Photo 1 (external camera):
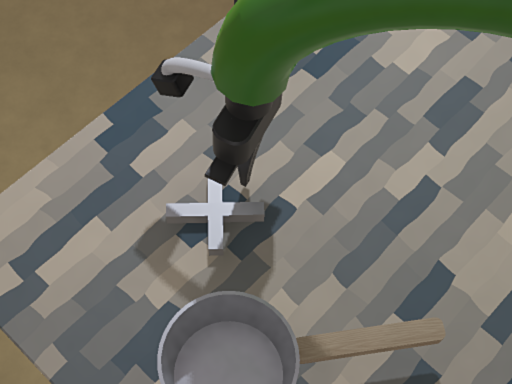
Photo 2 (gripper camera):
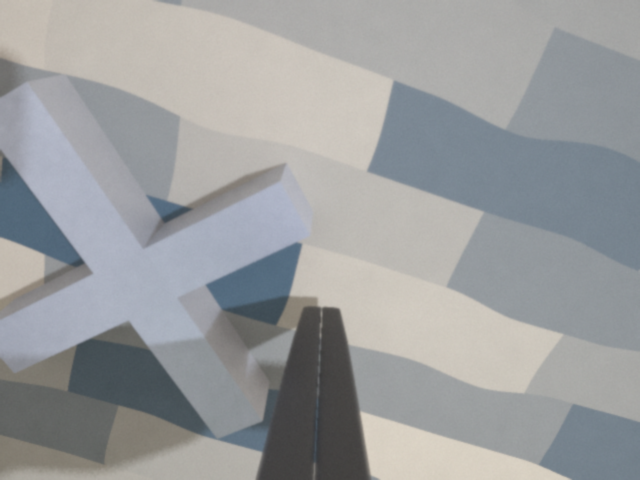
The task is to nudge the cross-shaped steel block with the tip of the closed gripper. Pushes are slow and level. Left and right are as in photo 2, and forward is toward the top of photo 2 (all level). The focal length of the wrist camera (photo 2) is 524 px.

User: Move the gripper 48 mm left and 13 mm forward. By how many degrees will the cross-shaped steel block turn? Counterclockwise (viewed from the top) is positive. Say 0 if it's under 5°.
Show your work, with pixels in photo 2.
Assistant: The push goes from [321, 315] to [145, 270].
In photo 2, it goes mostly left.
The center of mass is at [147, 270].
The push's line passes through the center of mass.
Pushing left, through the center of mass, slides it with almost no turn.
Answer: 0
